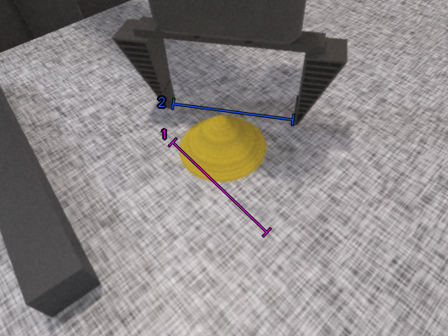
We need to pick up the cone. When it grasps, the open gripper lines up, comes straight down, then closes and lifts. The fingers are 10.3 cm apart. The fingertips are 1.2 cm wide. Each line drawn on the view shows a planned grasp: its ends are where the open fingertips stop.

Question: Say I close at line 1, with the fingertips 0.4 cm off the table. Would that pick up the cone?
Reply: No.
